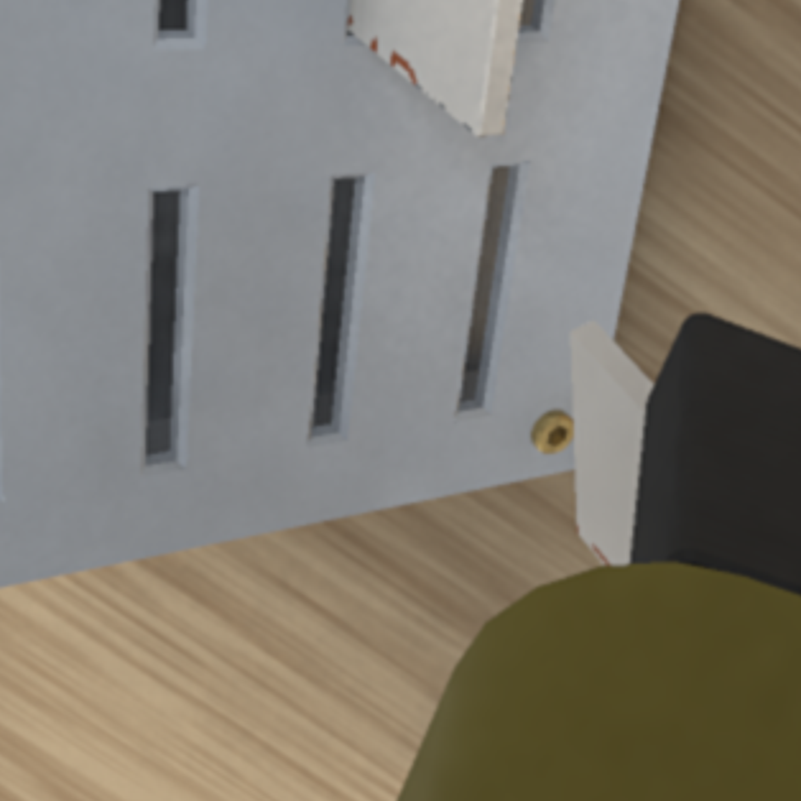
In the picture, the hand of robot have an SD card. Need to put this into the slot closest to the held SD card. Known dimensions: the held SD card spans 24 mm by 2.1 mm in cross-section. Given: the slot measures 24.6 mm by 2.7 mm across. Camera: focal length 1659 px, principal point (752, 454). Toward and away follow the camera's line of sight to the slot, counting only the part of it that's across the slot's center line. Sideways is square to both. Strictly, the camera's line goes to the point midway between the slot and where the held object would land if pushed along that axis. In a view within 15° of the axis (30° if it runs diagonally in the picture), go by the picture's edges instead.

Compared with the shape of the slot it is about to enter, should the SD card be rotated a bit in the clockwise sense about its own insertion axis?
Yes
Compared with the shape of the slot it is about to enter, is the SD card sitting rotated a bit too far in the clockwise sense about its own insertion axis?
No
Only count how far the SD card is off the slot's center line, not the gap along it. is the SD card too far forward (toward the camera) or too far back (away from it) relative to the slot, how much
too far forward, 2.9 mm
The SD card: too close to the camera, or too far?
Too close
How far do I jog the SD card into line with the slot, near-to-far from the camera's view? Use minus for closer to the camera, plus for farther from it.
+2.9 mm
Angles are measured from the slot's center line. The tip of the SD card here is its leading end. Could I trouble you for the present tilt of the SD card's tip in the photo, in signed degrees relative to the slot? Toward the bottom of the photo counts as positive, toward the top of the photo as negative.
-4.0°
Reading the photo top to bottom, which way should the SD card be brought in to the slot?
Toward the top
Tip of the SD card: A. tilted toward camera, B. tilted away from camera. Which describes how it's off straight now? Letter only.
A
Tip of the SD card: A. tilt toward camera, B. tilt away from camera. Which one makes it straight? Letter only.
B
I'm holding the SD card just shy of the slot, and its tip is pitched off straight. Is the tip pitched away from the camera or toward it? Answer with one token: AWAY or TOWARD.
TOWARD
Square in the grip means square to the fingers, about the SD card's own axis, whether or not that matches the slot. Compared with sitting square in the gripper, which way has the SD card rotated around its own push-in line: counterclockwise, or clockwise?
It has rotated counterclockwise, by 25.3 degrees.
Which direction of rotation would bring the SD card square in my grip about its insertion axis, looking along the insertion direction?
Clockwise
